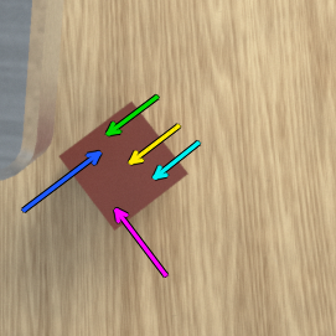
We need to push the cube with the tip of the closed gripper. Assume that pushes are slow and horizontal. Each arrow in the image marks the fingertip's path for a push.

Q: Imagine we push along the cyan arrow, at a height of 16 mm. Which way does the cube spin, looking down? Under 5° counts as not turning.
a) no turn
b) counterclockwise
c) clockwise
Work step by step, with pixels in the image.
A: The push goes from [198, 143] to [155, 177].
In the image, it goes mostly left.
The center of mass is at [121, 168].
The push's line passes below the center of mass.
Pushing left, below the center of mass, turns it clockwise.
Answer: c
